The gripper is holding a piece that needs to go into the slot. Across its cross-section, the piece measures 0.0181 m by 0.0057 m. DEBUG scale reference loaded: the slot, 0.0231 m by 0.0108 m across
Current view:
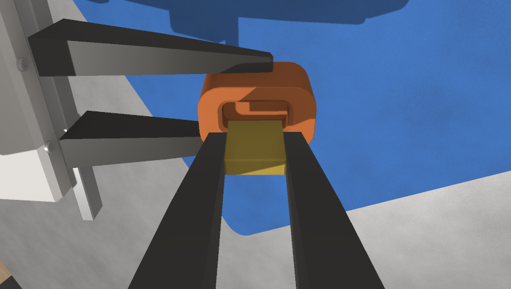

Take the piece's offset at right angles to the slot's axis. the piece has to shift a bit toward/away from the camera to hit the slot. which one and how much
toward, 2.4 mm
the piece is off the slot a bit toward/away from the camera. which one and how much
away, 2.4 mm
